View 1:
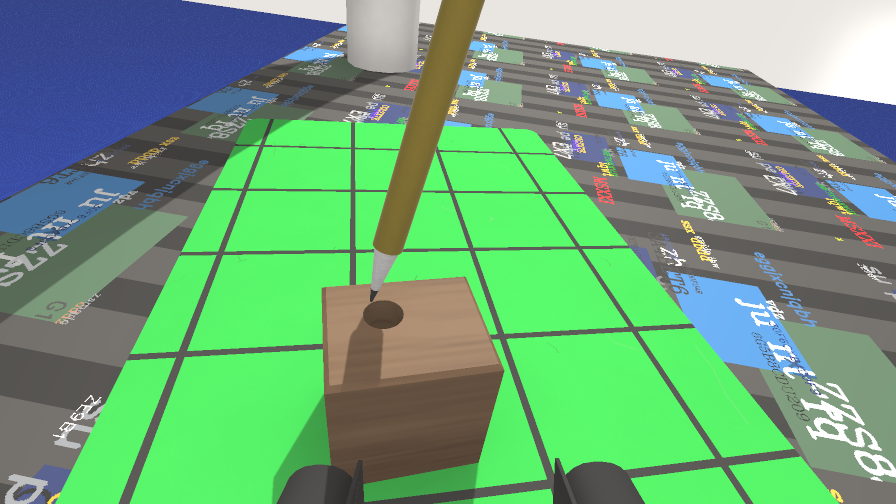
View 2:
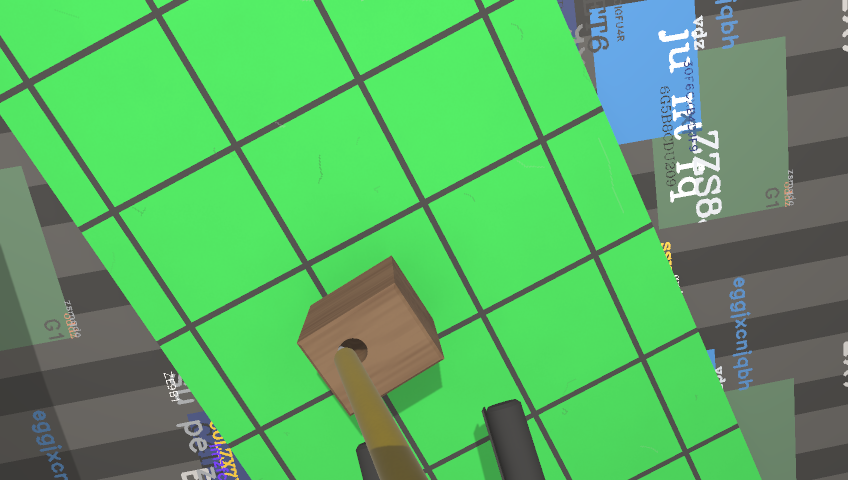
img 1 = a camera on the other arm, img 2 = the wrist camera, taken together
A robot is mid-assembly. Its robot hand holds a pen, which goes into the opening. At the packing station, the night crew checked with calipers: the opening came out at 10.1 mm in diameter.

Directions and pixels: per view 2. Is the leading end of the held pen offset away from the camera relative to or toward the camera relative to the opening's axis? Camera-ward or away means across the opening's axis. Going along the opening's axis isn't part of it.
toward
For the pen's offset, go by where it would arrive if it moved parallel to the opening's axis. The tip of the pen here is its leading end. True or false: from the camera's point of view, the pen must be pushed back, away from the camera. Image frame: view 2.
True
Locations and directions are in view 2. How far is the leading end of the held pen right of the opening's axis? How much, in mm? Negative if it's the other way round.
-4.7
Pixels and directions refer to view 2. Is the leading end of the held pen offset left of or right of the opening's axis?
left
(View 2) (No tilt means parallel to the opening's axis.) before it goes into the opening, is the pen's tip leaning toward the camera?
no
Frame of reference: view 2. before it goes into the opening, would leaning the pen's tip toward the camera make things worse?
no
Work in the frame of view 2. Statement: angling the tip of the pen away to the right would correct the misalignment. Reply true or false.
true
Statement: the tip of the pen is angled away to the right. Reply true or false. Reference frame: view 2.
false
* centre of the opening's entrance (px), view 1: (383, 314)
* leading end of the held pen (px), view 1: (371, 301)
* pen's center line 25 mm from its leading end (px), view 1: (397, 216)
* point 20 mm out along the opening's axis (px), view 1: (385, 249)
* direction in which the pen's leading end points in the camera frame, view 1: [-0.32, 0.82, 0.48]
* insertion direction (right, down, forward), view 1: [-0.11, 0.80, 0.59]
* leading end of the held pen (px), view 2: (339, 346)
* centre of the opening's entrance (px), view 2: (353, 351)
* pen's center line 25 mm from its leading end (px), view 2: (348, 365)
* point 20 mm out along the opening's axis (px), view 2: (350, 377)
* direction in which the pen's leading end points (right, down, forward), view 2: [-0.26, -0.04, 0.97]
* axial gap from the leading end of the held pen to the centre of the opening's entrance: 0.7 mm
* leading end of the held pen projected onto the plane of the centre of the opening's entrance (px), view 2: (340, 346)
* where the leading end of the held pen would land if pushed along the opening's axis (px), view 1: (371, 303)
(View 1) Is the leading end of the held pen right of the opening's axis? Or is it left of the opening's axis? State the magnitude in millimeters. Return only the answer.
3.1 mm left
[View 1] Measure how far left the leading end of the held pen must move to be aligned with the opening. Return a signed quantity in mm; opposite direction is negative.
-3.1
